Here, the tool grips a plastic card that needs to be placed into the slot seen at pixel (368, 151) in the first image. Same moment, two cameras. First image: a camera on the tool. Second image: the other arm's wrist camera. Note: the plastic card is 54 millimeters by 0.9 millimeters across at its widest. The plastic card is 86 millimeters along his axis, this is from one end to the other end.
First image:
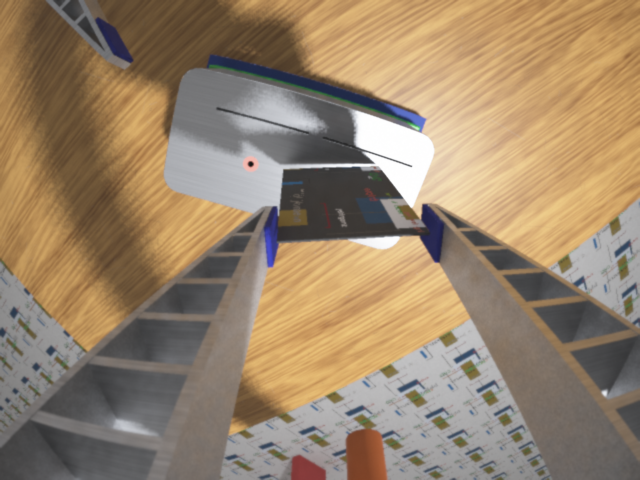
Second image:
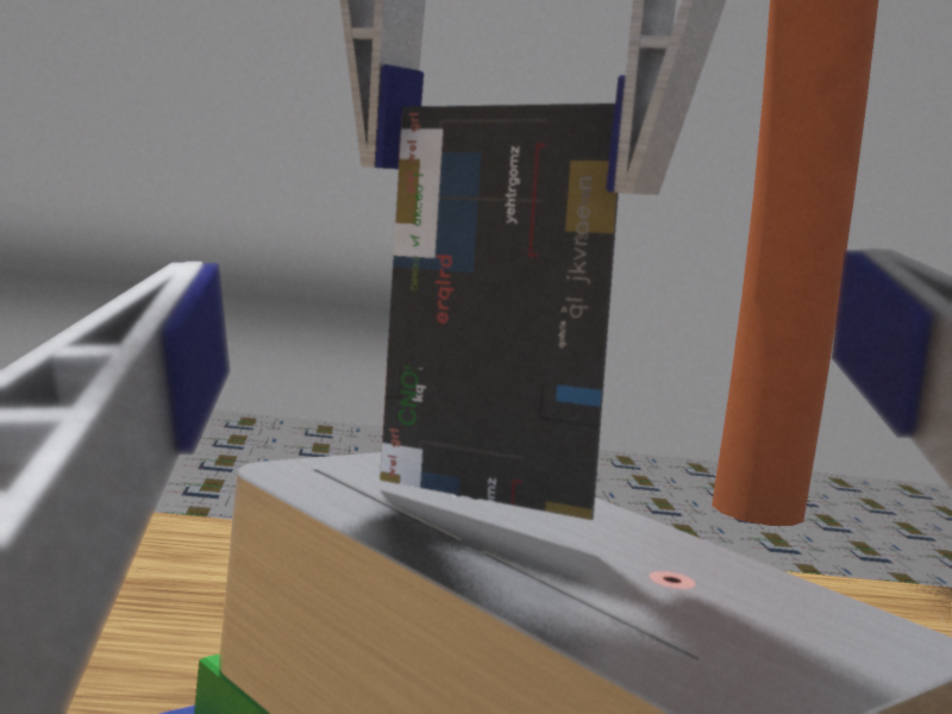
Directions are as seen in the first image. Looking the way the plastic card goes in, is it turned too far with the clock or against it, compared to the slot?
Against it
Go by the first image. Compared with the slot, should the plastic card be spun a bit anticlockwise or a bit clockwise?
clockwise
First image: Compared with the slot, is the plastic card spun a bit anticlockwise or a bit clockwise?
anticlockwise
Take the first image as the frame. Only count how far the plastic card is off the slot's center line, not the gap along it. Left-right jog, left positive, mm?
-20.9 mm
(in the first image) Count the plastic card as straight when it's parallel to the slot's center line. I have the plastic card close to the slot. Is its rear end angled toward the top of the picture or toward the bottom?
Bottom
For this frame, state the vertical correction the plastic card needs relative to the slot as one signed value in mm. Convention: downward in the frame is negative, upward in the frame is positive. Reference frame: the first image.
+8.1 mm
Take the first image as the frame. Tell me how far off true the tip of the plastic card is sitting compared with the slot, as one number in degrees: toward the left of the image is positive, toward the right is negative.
5°
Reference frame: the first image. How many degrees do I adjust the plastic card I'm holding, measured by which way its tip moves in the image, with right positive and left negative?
5°
